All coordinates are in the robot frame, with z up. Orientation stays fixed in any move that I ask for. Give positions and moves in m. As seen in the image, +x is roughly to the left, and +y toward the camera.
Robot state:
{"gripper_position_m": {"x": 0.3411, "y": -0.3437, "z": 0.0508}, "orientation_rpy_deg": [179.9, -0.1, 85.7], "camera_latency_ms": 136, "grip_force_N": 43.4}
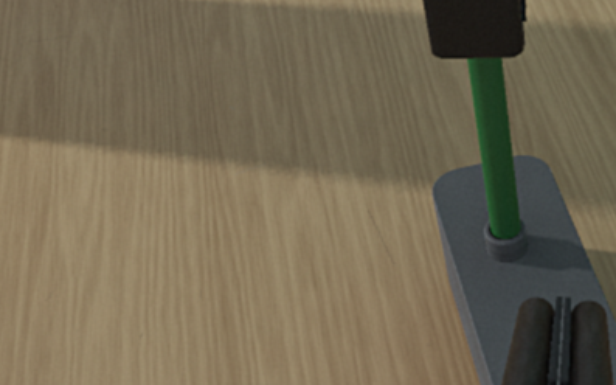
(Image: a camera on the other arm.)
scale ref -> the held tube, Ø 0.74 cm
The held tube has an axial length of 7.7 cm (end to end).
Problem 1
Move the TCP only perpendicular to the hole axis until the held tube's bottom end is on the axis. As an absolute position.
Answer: {"x": 0.3414, "y": -0.3437, "z": 0.0508}
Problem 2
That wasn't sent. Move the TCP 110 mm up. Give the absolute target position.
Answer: {"x": 0.3411, "y": -0.3437, "z": 0.1608}
